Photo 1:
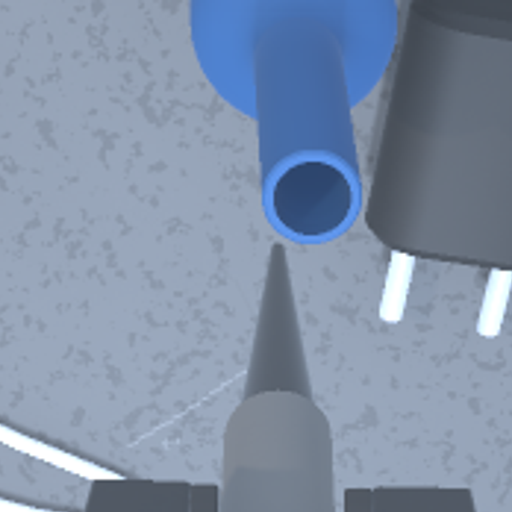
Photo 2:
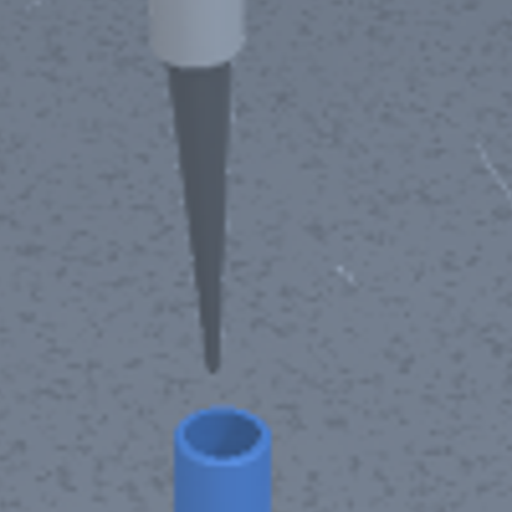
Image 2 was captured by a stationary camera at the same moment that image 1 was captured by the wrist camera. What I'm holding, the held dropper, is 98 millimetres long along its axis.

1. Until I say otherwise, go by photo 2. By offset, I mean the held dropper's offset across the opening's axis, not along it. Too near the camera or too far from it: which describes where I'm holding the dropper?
Too near the camera.

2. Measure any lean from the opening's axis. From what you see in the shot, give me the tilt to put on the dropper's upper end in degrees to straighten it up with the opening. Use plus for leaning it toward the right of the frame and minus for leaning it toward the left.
2°

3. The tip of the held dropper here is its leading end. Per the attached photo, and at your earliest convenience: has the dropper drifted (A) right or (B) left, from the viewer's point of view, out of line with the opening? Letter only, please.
B

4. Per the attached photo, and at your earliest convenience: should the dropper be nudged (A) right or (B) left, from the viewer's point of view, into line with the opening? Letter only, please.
A
